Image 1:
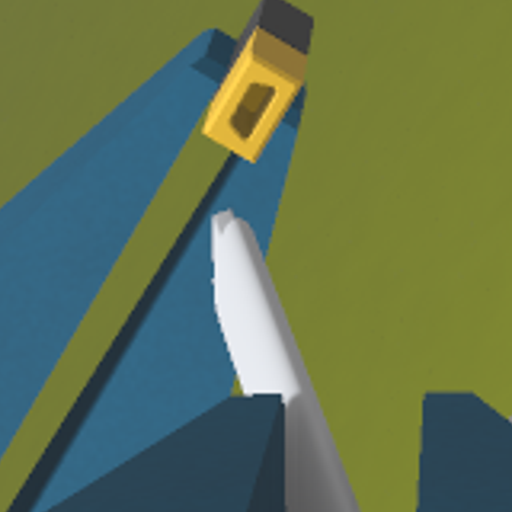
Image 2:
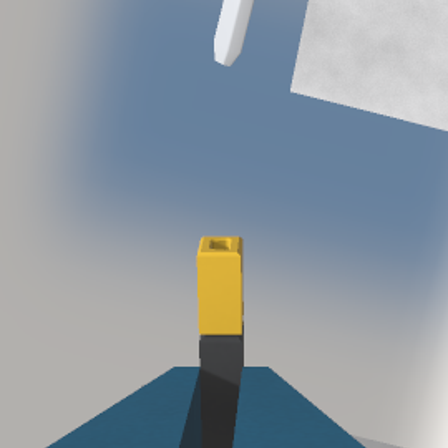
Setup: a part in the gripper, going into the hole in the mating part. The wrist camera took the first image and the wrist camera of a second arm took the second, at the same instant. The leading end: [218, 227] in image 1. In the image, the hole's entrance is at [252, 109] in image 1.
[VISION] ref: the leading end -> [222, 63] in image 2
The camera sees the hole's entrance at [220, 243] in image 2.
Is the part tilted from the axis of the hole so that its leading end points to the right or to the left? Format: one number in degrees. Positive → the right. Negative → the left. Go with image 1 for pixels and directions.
-14.5

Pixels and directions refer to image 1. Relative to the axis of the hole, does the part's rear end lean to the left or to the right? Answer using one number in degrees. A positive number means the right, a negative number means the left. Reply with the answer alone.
14.5

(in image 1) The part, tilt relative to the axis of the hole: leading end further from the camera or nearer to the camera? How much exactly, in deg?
nearer, 4.9°

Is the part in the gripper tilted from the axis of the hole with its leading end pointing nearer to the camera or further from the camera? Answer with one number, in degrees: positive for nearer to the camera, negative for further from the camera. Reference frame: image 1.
4.9

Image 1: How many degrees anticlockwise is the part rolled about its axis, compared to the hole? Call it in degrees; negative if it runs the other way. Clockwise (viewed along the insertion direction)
29.5

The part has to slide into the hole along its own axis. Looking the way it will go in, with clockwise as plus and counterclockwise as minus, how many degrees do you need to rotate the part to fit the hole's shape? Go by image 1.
+29.5°

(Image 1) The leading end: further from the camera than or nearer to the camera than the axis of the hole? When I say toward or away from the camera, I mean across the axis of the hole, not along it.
further

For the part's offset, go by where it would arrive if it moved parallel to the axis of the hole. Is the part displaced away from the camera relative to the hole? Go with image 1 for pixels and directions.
Yes
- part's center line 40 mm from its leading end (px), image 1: [318, 507]
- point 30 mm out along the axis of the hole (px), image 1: [225, 217]
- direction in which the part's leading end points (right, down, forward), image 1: [-0.26, -0.52, 0.81]
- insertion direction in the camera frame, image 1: [-0.04, -0.41, 0.91]
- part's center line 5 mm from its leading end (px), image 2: [233, 16]
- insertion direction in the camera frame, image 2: [-0.01, 0.93, 0.37]
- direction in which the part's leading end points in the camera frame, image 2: [-0.27, 0.89, 0.36]
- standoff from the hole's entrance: 0.021 m
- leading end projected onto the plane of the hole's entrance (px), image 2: [225, 252]
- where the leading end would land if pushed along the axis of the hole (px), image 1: [237, 151]

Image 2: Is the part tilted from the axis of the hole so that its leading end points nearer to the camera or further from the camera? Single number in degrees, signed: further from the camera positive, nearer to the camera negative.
1.2
